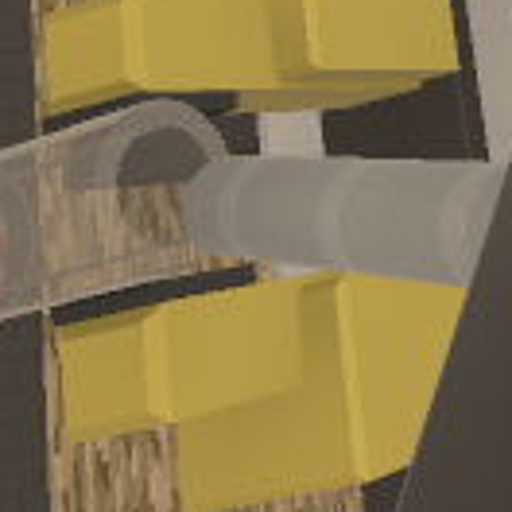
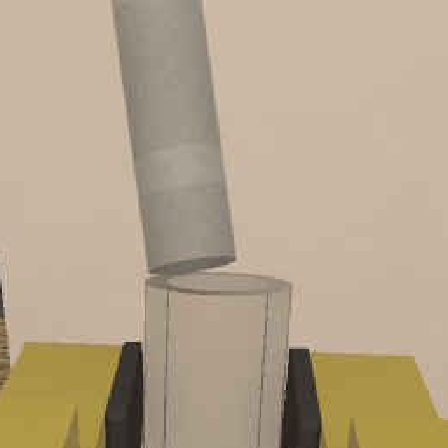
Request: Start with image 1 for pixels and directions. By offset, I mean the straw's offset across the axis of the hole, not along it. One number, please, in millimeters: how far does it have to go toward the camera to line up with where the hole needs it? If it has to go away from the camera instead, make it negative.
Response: +5 mm

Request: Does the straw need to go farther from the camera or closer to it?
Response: Closer to the camera, by 5 mm.

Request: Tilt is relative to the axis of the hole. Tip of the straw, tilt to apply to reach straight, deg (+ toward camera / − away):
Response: 16.8°

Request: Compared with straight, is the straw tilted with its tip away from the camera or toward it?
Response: It's tilted with its tip away from the camera.

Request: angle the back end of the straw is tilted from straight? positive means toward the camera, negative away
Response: +16.8°

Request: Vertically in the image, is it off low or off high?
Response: Low

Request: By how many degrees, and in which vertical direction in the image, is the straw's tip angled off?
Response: 8.4° up
